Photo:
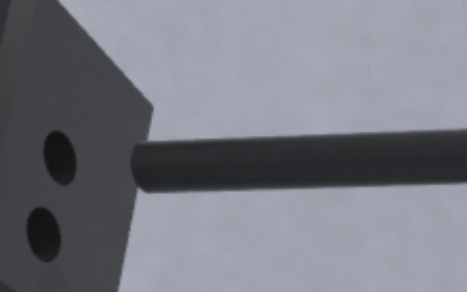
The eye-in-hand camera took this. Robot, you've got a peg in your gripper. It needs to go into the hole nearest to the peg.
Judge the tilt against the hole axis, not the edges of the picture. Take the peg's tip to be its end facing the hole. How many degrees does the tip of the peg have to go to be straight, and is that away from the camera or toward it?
3°, toward the camera

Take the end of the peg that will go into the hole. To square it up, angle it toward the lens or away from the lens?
Toward the lens

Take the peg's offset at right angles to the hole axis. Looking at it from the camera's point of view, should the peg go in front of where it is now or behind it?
behind

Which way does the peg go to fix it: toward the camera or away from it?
Away from the camera, 1.3 mm.

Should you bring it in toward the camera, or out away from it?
Out away from it

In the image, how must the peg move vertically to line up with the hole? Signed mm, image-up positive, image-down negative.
+1.1 mm

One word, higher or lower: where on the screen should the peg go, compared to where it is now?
higher
